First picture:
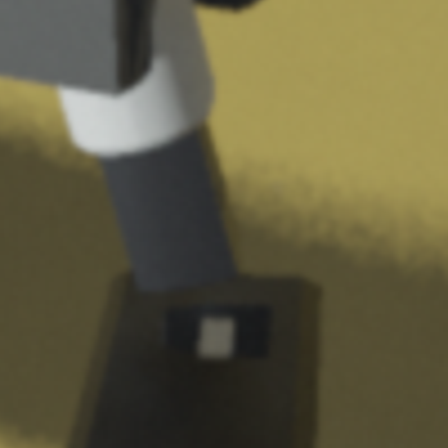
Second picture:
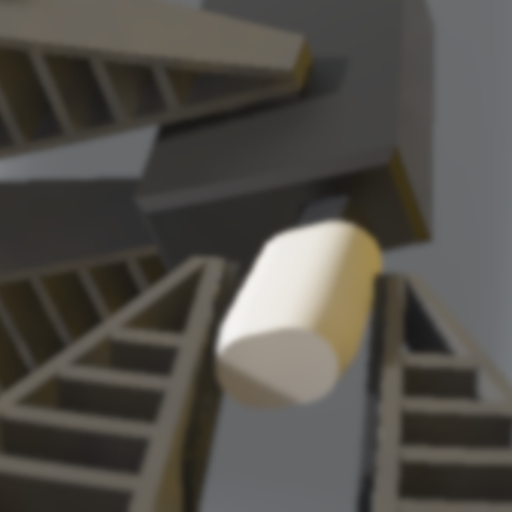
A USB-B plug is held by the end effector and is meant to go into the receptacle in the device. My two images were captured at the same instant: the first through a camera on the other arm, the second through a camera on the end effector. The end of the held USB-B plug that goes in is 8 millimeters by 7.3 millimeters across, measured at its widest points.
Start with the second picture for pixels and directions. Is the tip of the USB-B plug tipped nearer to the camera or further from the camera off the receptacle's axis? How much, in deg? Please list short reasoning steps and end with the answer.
If it were straight, the USB-B plug would be seen about 37° from end-on
It's seen about 24° from end-on
Its rear end leans 37 - 24 = 13° nearer to the camera, so its tip points further from the camera
Answer: 13° further
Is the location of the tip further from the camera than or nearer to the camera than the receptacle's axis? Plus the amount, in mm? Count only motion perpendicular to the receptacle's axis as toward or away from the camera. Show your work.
The second picture: tip at (337, 226), receptacle at (330, 223)
The first picture: tip at (190, 267), receptacle at (216, 329)
Let g be the gap along the axis, d the offset away from the second picture's camera, and s the offset to the right in the second picture
s ≈ 0.9 mm
In the second picture it looks 0.3 mm out along the axis: 0.6 g + 0.8 d = 0.3
In the first picture it looks 4.4 mm out along the axis: 0.9 g - 0.2 d + 0.4 s = 4.4
Solving: g = 3.9 mm, d = -2.6 mm
Answer: 2.6 mm nearer
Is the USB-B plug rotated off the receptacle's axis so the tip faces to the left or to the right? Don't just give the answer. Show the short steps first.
Tip at (337, 226)
30 mm back along its center line: (292, 331)
If it were straight, that would be at (318, 391)
The difference has a component of 32.0 px to the left
At about 9.72 px/mm, that's 32.0 / 9.72 = 3.3 mm
Its rear end leans asin(3.3 / 30) = 6° that way, so its tip points to the right
Answer: right
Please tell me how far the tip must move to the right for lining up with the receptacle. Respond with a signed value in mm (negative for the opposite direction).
-0.9
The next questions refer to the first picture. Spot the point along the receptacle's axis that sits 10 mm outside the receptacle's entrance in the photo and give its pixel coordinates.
(218, 201)
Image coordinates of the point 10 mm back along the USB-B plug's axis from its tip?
(154, 141)
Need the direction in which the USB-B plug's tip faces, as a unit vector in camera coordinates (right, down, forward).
[0.24, 0.96, 0.16]
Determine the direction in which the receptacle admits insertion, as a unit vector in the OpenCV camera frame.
[-0.03, 0.99, 0.17]
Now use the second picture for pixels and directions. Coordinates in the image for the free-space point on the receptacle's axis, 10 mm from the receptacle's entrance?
(324, 271)
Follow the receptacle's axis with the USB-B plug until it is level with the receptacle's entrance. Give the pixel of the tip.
(339, 208)
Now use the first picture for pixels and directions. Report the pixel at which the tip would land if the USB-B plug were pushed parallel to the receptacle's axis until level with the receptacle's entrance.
(189, 316)
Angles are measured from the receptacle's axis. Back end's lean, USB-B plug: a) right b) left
b
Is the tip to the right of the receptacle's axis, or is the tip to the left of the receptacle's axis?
left
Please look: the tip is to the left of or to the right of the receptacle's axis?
left
